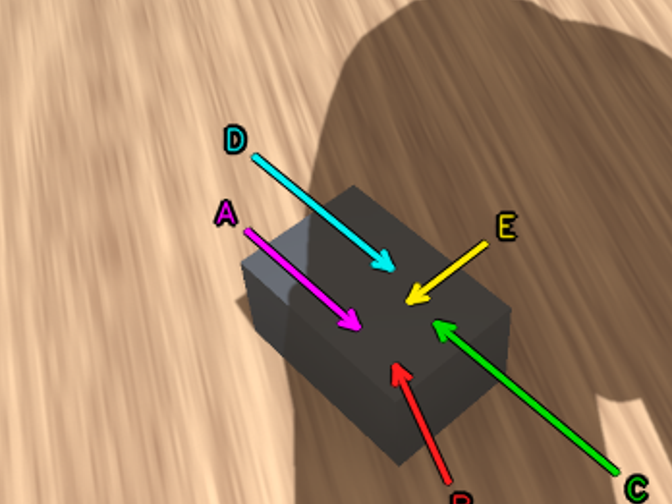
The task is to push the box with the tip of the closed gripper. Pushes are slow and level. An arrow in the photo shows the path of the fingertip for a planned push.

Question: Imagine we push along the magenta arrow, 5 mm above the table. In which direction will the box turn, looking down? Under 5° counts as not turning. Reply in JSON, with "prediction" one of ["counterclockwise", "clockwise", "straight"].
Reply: {"prediction": "straight"}
